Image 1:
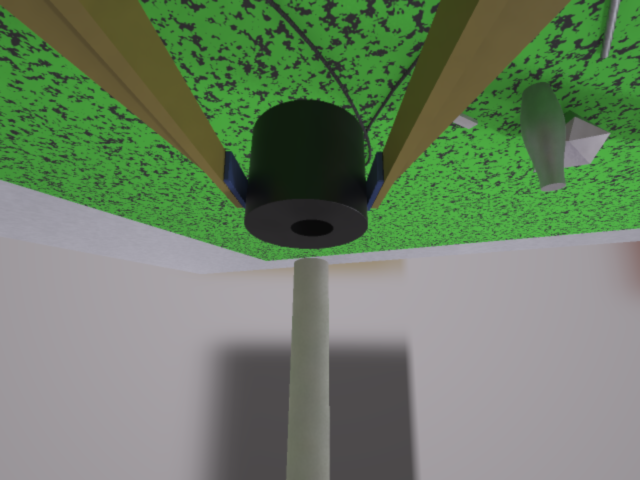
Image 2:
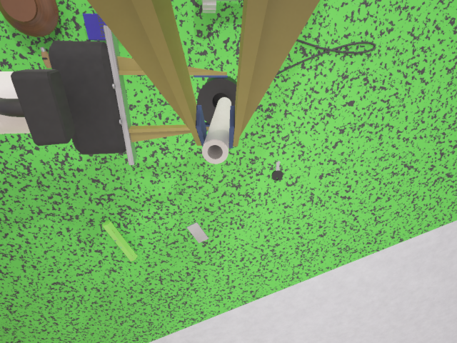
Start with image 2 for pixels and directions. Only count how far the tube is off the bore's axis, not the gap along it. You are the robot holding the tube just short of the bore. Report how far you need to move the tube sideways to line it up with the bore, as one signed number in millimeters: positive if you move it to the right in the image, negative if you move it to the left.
-4.1 mm
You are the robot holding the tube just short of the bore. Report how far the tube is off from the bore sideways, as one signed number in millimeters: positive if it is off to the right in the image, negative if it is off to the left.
+4.1 mm
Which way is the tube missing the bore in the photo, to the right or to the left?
It's missing it to the right.
